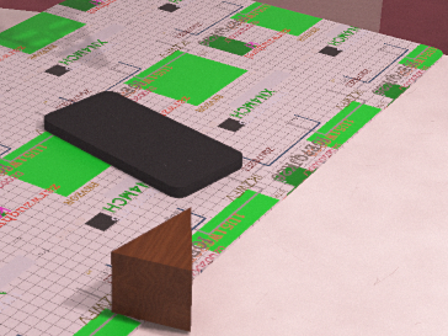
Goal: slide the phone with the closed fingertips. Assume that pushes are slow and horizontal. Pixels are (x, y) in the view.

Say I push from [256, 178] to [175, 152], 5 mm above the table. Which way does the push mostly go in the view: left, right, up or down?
left

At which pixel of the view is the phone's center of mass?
[140, 140]

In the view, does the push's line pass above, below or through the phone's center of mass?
Through it

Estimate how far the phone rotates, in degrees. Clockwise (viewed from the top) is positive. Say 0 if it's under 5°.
0
